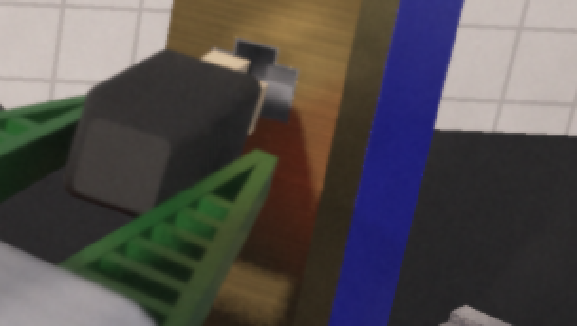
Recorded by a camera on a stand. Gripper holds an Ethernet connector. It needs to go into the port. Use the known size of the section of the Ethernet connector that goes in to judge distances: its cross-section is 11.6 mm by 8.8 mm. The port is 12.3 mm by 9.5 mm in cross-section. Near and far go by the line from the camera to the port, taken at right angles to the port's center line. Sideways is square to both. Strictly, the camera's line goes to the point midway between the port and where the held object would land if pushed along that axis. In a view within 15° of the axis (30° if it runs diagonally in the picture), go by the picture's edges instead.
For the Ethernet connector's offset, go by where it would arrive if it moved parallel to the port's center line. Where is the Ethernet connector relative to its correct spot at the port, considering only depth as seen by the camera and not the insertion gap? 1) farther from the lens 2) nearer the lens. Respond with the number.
1
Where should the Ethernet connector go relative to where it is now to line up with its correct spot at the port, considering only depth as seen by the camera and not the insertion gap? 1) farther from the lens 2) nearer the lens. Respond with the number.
2
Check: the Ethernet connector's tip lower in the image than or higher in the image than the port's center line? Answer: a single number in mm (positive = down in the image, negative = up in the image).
-0.9
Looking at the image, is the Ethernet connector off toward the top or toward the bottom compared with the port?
It's off toward the top of the image.
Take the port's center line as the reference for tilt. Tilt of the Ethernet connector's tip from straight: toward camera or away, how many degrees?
Away, 14.4°
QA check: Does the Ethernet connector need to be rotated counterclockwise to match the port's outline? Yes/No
Yes
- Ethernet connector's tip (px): [220, 94]
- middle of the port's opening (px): [249, 85]
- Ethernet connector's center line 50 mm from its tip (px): [126, 162]
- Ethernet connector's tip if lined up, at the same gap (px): [229, 96]
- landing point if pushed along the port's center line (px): [240, 83]
